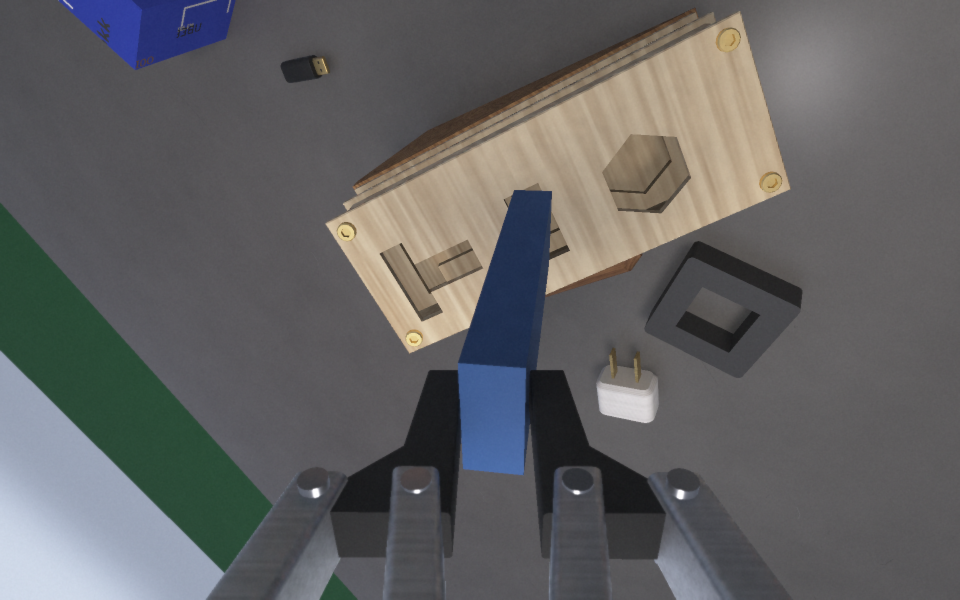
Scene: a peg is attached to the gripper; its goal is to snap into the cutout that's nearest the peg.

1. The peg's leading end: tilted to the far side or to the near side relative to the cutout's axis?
near side
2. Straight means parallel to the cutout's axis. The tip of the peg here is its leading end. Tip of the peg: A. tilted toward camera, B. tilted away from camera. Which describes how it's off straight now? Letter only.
A
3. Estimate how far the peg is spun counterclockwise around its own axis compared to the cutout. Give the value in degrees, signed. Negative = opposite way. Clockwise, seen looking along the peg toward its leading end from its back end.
-26
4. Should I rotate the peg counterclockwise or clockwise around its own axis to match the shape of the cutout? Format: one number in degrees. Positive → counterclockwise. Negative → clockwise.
26
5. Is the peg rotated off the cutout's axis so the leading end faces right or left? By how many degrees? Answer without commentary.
7° right
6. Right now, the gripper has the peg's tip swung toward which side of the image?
Right
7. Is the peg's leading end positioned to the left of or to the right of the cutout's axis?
left
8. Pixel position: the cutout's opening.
(537, 225)
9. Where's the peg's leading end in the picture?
(532, 228)
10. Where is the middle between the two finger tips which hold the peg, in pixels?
(496, 389)
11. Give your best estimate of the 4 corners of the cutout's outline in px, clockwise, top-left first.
(503, 199), (538, 182), (570, 250), (536, 265)
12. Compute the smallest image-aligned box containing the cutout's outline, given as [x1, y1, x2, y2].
[503, 182, 570, 265]
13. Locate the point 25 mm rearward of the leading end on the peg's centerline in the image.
(525, 260)
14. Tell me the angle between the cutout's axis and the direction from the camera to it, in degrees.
19
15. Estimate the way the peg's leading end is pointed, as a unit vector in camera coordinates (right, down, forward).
[0.16, -0.49, 0.86]
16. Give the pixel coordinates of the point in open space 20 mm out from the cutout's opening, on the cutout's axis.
(540, 247)
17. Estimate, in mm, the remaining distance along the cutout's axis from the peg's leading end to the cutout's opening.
2.7 mm
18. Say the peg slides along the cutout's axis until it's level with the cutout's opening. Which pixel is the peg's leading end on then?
(531, 225)
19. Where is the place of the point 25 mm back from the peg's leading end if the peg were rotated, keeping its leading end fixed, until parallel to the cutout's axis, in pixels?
(535, 256)
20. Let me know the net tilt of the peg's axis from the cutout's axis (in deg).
7
